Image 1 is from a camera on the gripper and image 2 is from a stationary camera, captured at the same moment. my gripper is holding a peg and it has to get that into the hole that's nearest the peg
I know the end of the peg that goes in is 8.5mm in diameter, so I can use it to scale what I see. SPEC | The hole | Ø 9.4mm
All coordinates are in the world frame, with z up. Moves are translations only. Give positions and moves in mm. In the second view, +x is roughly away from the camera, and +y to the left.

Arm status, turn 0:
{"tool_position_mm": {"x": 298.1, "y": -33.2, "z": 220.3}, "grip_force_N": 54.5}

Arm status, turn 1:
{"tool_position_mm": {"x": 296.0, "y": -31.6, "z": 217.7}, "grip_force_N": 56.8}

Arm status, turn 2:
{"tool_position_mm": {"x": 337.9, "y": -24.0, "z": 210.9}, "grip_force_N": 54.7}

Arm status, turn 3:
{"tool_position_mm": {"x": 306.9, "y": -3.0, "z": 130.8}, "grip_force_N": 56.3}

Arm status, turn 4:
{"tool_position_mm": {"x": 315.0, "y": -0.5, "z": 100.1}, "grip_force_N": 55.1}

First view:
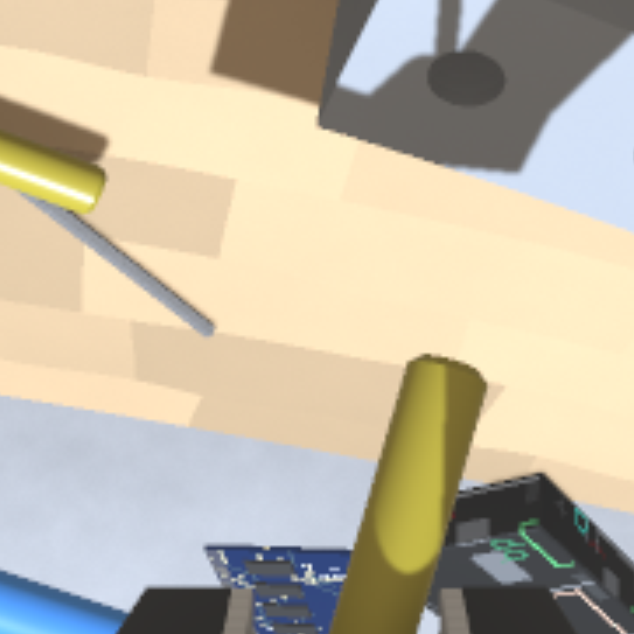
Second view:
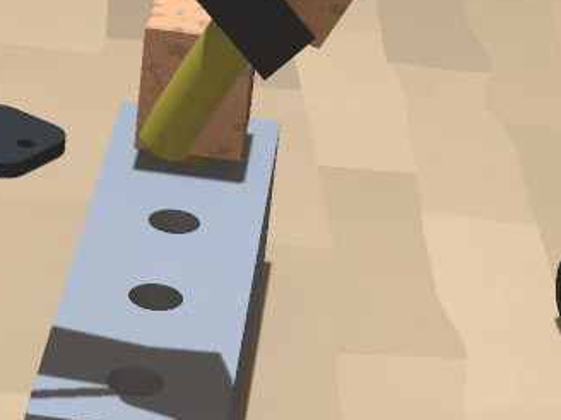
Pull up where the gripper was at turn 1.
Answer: {"x": 296.0, "y": -31.6, "z": 217.7}
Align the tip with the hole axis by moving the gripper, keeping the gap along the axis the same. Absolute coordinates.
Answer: {"x": 314.1, "y": -0.3, "z": 100.1}
